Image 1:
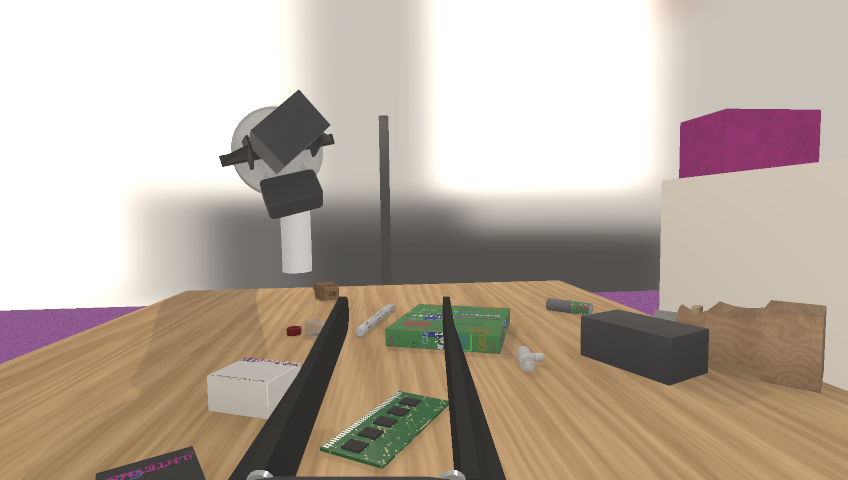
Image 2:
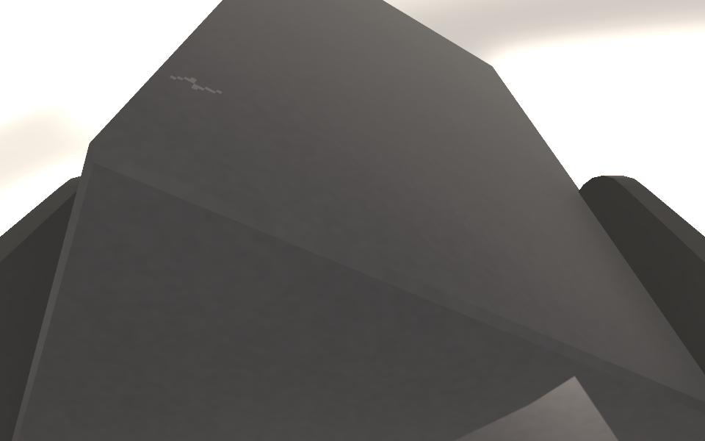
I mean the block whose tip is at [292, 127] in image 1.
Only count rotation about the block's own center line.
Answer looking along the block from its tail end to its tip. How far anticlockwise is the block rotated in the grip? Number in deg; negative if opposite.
-29
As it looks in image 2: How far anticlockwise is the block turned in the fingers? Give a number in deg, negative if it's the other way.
-29
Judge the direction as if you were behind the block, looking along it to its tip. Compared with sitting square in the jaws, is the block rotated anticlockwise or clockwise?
clockwise
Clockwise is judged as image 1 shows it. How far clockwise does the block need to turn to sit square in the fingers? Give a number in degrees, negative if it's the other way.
29
